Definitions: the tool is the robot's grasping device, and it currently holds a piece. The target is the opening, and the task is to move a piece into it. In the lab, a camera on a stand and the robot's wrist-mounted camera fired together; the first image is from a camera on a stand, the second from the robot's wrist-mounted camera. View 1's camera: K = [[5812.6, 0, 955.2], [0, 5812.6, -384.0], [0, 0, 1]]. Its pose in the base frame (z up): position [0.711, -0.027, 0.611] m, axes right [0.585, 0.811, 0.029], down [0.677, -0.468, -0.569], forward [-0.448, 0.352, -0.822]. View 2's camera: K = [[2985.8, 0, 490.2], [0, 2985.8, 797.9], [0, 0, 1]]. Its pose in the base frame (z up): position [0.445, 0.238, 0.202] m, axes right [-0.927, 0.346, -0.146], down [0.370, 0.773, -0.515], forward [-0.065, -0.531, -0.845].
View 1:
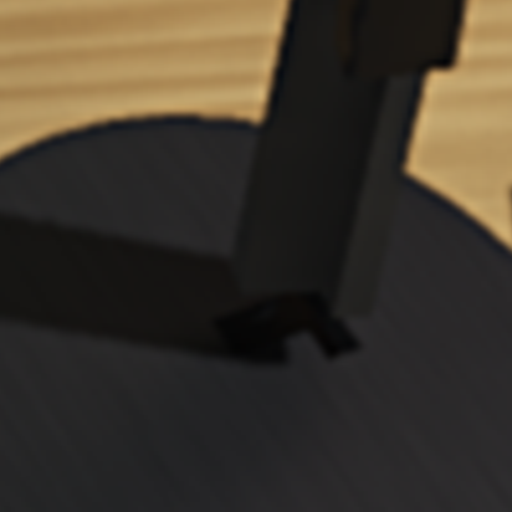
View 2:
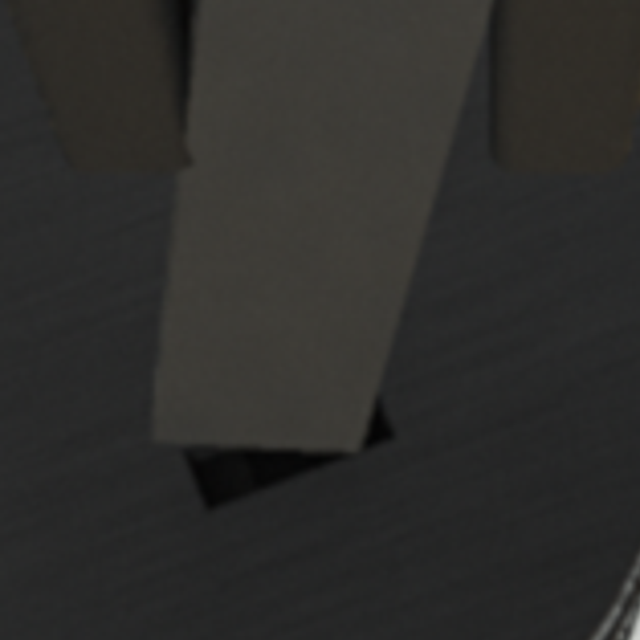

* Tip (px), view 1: (296, 275)
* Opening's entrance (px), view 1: (276, 319)
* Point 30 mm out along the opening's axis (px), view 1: (352, 141)
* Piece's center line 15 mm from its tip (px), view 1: (319, 171)
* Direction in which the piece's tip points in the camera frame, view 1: [-0.23, 0.80, 0.55]
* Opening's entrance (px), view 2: (264, 384)
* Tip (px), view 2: (258, 351)
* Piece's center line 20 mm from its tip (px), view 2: (282, 223)
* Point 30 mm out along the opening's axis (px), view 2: (226, 225)
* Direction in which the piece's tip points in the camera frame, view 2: [-0.15, 0.24, 0.96]
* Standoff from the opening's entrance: 7.4 mm
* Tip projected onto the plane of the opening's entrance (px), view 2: (266, 385)
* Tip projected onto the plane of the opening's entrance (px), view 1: (277, 318)
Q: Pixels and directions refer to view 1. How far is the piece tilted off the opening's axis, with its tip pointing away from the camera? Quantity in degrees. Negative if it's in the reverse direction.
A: -6
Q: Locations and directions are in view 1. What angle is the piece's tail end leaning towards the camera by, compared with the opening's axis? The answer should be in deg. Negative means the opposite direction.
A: -6
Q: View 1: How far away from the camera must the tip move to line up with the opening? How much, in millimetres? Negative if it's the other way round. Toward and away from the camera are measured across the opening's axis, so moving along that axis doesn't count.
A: -0.2
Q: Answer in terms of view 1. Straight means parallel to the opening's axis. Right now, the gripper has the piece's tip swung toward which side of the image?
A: Right
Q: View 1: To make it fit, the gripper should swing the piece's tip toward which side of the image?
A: Left
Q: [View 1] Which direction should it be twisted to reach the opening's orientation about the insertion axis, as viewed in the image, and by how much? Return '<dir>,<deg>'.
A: counterclockwise,22
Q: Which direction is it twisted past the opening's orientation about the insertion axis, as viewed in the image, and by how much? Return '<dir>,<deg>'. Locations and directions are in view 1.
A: clockwise,22
